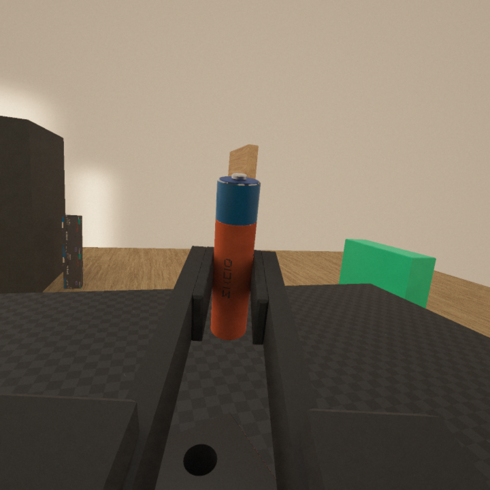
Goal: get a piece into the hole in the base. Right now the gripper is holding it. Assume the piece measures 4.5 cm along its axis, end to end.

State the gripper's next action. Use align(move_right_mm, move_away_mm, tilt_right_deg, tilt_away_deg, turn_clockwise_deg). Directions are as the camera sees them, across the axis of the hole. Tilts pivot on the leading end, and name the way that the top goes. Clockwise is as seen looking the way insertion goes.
align(-5.6, 0.4, 1, 12, 0)

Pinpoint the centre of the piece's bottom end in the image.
(228,328)

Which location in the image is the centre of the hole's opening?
(200,459)

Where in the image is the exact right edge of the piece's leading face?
(245,329)

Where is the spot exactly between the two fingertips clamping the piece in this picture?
(232,265)

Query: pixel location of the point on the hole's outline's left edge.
(183,458)

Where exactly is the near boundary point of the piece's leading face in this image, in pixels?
(228,340)

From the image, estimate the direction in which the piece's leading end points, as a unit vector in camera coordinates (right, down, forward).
[-0.08, 0.93, 0.37]

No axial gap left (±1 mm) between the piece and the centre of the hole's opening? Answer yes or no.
no

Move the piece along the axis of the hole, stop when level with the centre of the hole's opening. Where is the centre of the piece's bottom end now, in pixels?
(217,460)

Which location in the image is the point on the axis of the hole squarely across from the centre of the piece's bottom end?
(209,327)

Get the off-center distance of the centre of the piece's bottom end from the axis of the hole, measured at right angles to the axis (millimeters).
6
